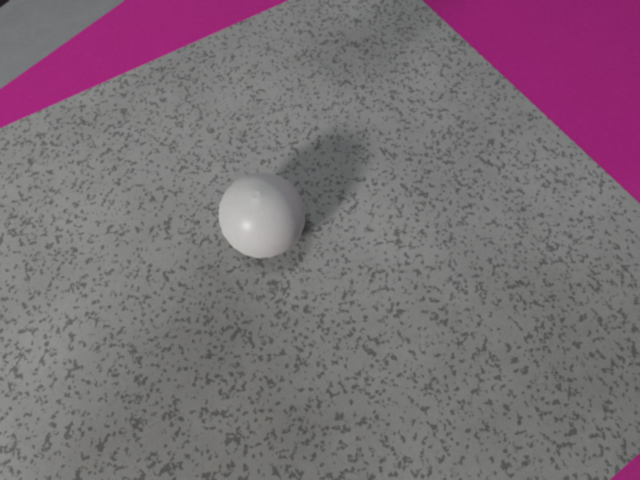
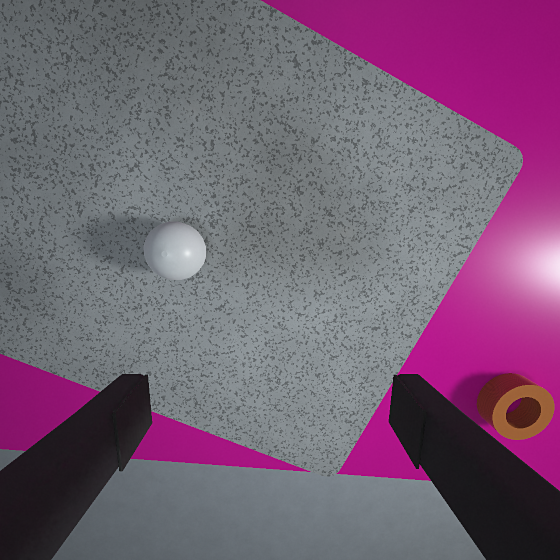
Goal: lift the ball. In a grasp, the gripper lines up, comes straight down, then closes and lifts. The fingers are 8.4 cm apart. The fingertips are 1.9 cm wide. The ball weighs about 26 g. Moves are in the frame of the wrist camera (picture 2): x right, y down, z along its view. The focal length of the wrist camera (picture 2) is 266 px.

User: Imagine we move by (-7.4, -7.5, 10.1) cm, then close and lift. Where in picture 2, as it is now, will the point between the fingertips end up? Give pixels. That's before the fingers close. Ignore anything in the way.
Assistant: (174, 234)

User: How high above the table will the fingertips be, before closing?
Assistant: 2.6 cm

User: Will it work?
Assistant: Yes
